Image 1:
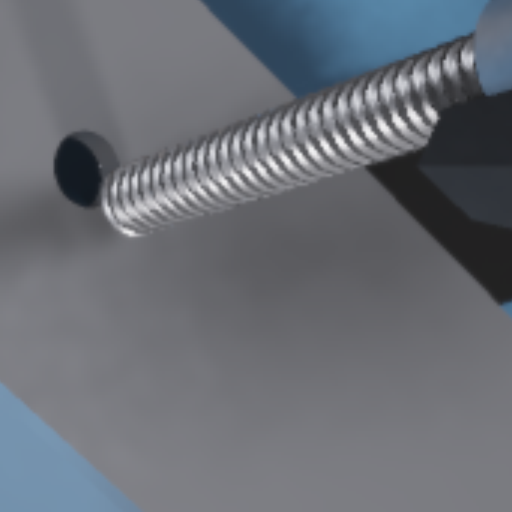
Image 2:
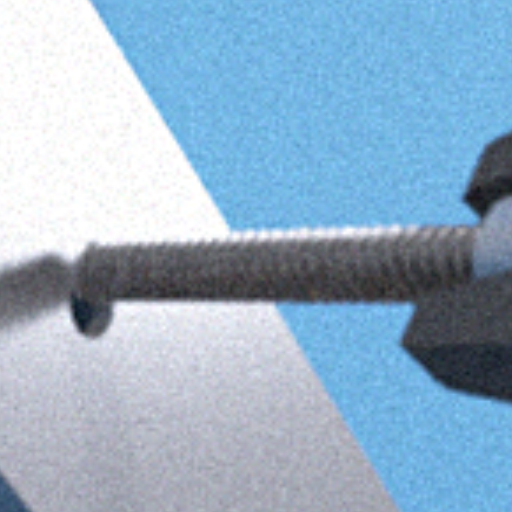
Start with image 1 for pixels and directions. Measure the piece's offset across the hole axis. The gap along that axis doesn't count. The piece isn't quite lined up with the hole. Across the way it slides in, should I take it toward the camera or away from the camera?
toward
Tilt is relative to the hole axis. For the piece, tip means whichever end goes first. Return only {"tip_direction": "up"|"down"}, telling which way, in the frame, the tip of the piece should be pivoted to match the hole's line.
{"tip_direction": "up"}
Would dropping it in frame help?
No
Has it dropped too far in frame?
Yes
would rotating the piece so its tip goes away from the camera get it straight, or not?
yes
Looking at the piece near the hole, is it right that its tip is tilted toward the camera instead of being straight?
Yes
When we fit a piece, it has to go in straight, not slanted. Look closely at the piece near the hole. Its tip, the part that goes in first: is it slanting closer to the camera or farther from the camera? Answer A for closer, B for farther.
A
